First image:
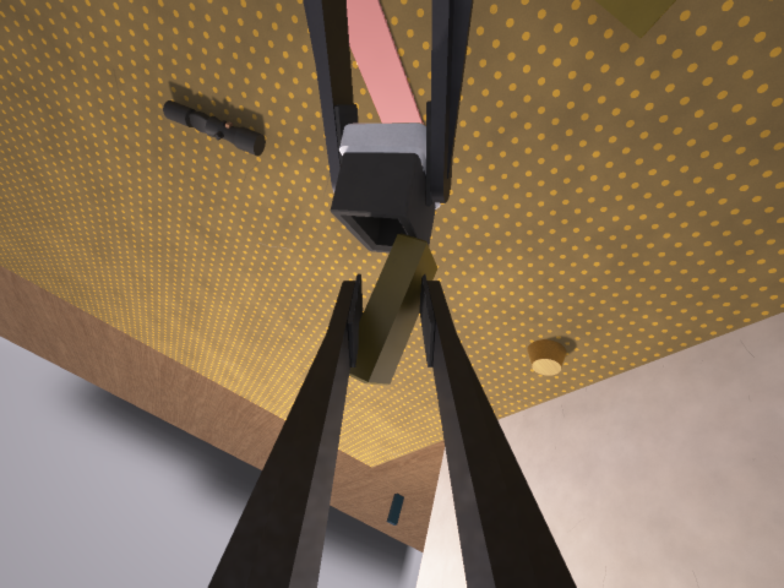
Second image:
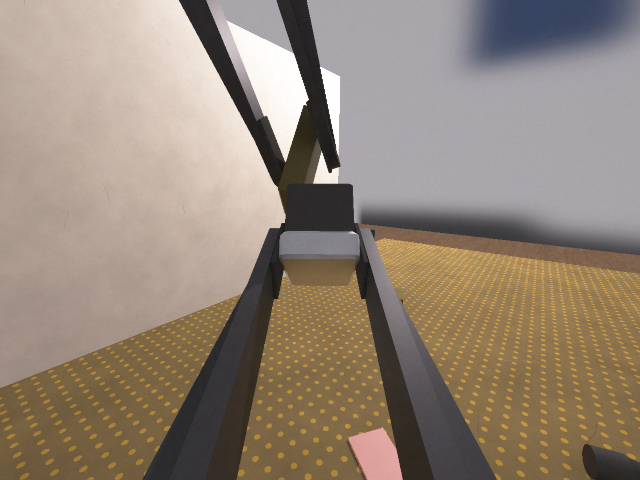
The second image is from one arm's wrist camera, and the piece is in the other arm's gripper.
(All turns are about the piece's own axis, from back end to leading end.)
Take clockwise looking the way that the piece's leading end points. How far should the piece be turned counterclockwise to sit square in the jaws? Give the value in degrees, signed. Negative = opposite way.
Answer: -16

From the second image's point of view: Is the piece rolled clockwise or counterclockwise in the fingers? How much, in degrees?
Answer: 16 degrees clockwise

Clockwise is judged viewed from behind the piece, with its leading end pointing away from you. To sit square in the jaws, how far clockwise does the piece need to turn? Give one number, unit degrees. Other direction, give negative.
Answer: +16

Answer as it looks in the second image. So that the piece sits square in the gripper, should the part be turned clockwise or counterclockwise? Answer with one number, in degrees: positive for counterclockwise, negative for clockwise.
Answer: +16
